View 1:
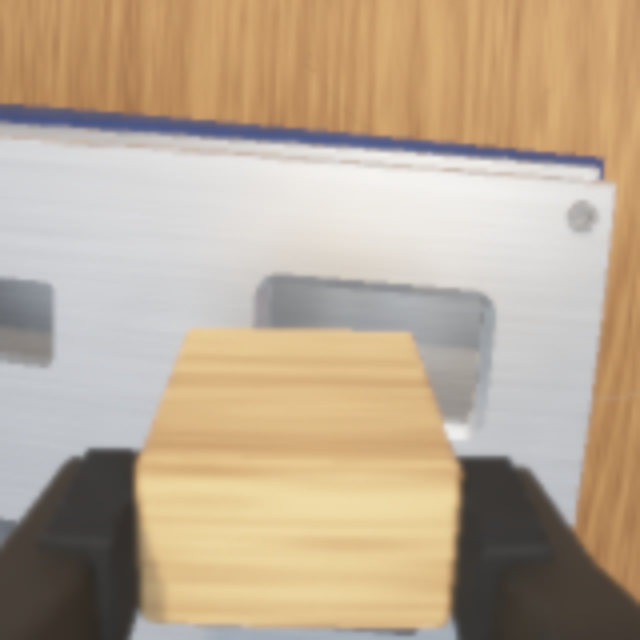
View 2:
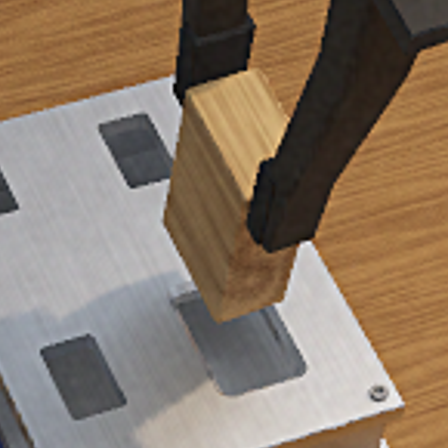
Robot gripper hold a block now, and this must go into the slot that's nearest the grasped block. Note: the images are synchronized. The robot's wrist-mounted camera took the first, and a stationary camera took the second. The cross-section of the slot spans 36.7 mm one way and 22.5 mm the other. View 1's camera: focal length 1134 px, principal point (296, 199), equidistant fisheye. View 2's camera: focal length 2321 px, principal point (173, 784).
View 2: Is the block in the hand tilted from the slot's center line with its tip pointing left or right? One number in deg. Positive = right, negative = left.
-4
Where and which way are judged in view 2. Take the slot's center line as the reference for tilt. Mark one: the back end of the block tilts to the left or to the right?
right
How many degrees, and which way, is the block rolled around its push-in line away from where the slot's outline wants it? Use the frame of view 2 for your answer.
2° counterclockwise.
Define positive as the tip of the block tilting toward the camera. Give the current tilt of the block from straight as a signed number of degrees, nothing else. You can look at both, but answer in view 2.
-6
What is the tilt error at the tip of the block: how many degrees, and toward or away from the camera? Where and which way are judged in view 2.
6° away from the camera
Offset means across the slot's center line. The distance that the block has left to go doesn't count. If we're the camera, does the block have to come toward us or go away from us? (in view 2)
toward us
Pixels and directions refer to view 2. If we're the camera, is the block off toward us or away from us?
away from us
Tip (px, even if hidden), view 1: (298, 393)
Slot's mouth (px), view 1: (370, 358)
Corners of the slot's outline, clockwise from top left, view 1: (267, 284), (485, 302), (472, 430), (259, 410)
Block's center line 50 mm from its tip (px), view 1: (297, 531)
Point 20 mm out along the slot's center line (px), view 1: (361, 394)
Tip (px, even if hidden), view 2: (222, 260)
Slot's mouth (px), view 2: (236, 330)
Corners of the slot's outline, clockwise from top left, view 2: (171, 292), (247, 270), (302, 370), (225, 393)
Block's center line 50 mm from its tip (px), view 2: (249, 143)
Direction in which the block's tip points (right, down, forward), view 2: [-0.11, 0.36, 0.92]
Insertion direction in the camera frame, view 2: [-0.06, 0.47, 0.88]
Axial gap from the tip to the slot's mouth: 18.2 mm
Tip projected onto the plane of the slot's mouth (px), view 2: (217, 305)
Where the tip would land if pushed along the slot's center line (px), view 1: (312, 361)
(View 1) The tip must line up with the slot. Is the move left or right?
Right
